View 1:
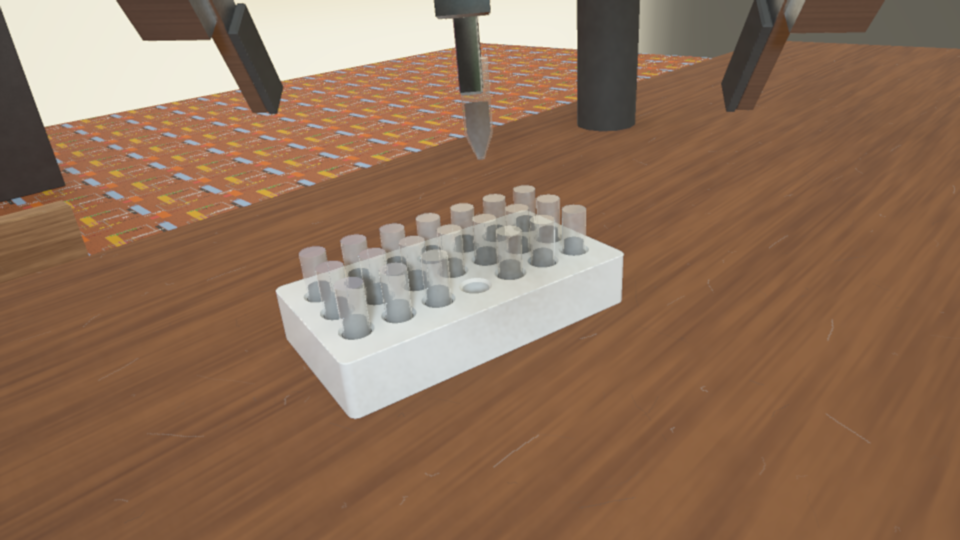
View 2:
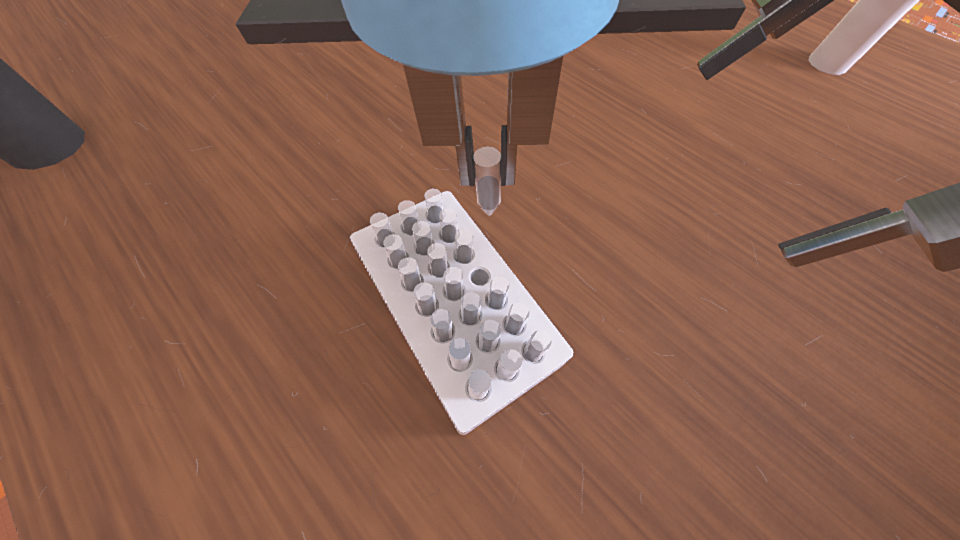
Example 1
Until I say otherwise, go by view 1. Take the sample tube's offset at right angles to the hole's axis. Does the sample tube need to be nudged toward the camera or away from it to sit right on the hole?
Away from it
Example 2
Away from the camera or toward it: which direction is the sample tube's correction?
Away from the camera.
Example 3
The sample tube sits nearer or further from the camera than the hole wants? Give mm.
Nearer, 2.5 mm.
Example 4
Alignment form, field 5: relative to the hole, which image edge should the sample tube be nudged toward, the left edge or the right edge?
Left edge
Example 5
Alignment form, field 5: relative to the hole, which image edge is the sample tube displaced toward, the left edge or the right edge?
Right edge
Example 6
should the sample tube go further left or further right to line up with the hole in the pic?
further left
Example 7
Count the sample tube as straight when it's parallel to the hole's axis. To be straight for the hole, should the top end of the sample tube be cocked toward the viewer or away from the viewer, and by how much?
Toward the viewer, 5°
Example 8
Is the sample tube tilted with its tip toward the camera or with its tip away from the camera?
It's tilted 5° with its tip toward the camera.
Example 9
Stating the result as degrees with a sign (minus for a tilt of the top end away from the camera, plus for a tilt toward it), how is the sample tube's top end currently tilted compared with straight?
-5°
